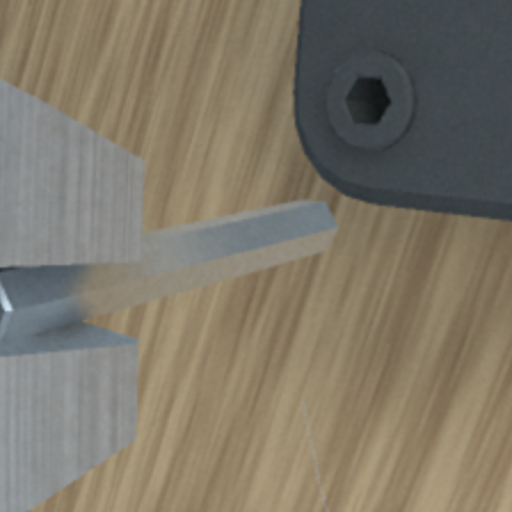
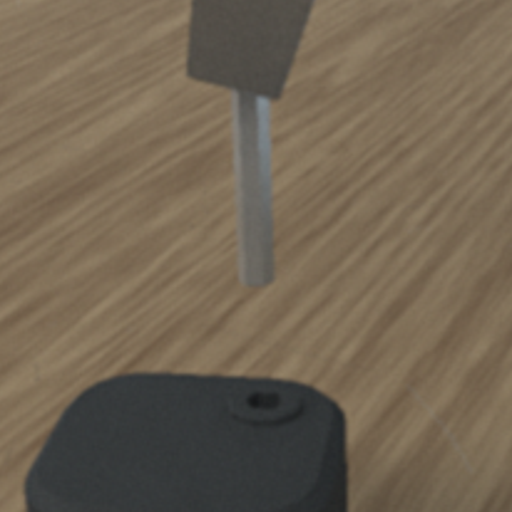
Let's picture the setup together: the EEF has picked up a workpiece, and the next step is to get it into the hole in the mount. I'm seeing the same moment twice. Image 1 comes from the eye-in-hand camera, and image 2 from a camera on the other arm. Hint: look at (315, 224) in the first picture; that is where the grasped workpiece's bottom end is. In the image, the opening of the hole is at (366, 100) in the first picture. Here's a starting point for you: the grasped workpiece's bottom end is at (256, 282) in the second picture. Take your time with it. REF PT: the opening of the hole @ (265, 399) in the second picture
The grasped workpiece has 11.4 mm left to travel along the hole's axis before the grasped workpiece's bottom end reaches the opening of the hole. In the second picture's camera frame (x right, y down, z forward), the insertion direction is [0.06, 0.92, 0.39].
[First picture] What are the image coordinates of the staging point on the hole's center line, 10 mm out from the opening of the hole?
(309, 93)

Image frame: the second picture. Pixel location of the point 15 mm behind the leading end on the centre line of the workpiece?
(252, 173)

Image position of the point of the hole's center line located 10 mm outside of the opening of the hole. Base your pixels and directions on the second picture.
(262, 329)

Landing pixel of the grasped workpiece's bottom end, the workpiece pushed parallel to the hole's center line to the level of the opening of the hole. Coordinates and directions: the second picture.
(259, 358)

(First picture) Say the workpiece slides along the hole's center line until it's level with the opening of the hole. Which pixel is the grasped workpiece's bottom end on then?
(379, 220)

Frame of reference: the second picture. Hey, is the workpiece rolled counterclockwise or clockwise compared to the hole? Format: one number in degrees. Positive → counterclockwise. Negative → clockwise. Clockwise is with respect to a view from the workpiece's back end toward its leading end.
3

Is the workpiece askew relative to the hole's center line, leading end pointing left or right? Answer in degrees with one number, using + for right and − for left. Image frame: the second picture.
0

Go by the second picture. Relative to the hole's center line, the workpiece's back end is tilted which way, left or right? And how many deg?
0 degrees

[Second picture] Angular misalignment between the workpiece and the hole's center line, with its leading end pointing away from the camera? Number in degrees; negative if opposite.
-6

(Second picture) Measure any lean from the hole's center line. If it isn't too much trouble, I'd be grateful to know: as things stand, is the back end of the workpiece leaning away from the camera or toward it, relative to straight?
Away

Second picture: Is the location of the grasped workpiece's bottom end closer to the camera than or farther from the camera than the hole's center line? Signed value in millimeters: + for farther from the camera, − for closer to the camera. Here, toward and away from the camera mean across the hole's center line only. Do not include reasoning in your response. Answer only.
11.5

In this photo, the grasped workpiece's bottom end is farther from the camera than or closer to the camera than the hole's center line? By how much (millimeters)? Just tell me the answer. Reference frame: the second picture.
11.5 mm farther

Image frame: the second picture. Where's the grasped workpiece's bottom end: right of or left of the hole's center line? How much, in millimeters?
0.5 mm left
